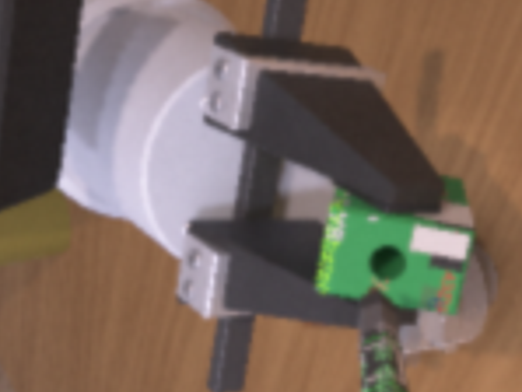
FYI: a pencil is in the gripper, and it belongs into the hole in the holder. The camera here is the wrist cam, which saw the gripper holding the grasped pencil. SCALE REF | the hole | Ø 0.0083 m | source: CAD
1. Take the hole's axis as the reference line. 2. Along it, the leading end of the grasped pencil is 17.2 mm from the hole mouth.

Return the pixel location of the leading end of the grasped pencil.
[373, 286]

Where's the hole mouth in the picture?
[387, 263]

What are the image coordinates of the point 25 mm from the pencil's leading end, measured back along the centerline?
[377, 325]

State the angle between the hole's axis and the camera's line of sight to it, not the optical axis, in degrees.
17

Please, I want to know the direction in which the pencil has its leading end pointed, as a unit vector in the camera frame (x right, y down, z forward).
[-0.14, -0.27, 0.95]

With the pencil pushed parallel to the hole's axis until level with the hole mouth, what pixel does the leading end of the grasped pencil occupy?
[375, 261]

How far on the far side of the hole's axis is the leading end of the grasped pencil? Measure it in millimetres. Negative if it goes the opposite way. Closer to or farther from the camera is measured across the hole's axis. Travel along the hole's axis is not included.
-0.2

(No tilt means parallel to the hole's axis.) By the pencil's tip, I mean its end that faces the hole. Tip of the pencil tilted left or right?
Left

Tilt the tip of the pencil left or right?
Right

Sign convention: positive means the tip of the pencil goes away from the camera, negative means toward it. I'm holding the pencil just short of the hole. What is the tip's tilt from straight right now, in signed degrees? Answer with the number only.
2

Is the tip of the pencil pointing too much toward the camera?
No
